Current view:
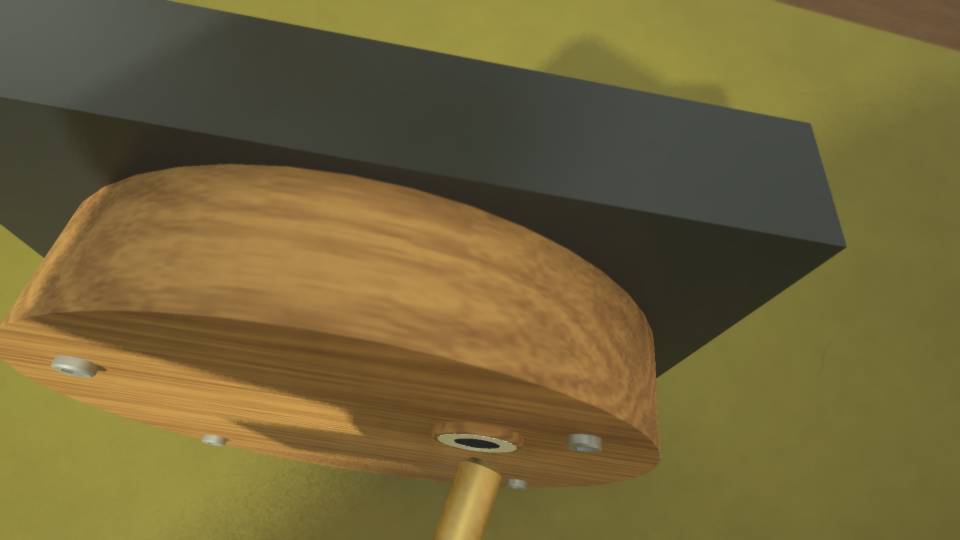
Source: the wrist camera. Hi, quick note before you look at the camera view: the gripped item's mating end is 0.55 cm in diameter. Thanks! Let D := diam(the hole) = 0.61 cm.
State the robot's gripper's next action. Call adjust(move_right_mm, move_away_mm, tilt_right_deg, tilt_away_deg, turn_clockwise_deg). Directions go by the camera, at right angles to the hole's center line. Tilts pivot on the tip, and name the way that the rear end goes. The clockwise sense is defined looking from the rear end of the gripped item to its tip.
adjust(-1.1, 0.3, 13, 1, 0)
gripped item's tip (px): [483, 463]
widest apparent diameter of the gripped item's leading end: 30 px
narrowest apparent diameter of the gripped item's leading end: 6 px
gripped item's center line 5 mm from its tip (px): [469, 503]
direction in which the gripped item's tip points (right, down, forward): [0.34, -0.80, 0.50]
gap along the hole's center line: 2.3 mm
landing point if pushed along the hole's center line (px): [485, 444]
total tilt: 13°
